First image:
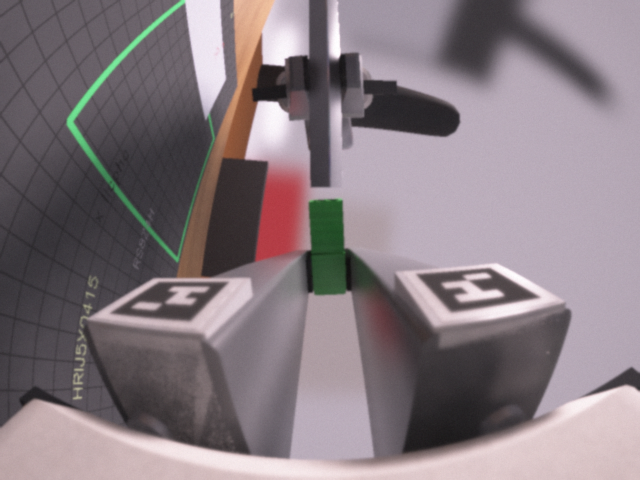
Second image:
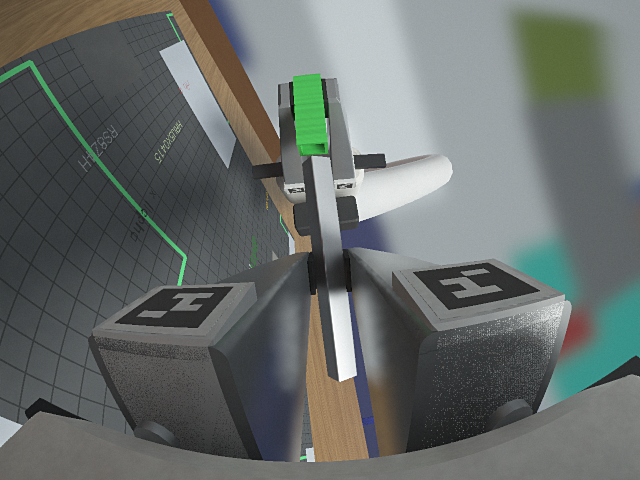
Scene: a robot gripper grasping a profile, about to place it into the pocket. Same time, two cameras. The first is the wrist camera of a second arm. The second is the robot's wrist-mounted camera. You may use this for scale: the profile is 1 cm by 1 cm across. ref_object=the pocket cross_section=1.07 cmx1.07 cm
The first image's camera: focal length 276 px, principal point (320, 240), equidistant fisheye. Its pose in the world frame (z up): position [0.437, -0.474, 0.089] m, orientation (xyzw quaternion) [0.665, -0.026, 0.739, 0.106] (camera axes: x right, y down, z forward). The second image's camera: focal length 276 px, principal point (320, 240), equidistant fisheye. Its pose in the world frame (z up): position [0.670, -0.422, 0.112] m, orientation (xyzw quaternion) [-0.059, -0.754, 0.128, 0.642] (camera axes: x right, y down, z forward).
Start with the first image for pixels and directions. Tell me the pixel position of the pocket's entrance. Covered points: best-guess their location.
(325, 200)
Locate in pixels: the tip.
(326, 187)
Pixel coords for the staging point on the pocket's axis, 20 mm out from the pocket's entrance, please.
(323, 152)
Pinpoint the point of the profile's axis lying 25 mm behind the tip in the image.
(325, 128)
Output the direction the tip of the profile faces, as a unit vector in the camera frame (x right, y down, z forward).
[0.01, 0.98, 0.19]
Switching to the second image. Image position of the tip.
(315, 160)
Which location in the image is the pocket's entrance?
(313, 149)
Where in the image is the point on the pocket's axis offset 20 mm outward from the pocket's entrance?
(316, 190)
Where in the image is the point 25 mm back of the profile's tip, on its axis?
(322, 213)
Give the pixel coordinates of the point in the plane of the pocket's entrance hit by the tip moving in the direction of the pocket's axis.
(314, 150)
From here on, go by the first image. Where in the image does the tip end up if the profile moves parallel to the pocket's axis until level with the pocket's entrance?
(327, 200)
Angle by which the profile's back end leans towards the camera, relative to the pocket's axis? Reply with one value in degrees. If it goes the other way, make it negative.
0
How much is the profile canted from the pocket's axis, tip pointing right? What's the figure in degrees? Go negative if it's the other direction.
-2
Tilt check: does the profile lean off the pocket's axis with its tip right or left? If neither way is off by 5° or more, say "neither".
neither
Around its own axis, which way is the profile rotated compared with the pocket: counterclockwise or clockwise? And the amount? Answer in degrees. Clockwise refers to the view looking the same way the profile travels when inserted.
32° clockwise
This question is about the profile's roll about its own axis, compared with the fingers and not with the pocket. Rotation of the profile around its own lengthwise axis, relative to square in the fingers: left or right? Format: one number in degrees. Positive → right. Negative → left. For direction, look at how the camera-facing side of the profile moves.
-32
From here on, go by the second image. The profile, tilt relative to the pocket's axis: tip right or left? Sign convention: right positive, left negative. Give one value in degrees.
-2
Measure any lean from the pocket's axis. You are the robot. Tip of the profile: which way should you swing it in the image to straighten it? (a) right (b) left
a
